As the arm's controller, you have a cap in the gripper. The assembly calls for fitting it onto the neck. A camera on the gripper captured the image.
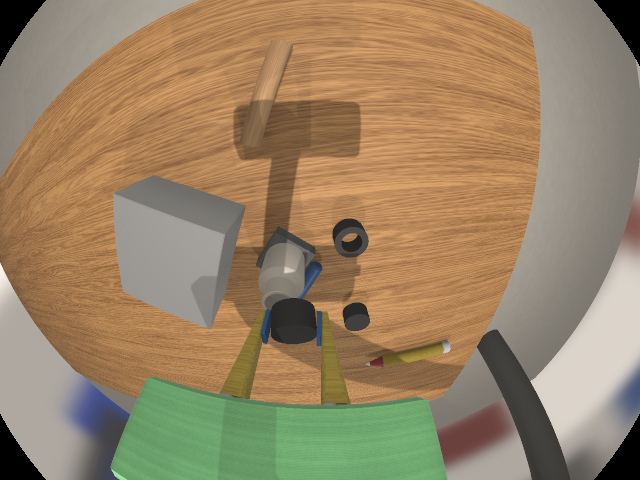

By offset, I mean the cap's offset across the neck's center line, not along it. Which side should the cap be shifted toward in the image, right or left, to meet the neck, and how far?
Left, 8 mm
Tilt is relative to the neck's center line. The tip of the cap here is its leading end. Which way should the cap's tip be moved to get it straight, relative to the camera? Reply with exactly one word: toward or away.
away
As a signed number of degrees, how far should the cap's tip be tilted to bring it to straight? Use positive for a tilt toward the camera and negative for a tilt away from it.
-13°
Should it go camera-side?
No.
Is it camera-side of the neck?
Yes.
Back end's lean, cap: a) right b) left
a
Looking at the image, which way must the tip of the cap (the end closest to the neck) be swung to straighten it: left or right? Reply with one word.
right
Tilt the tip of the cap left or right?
Right
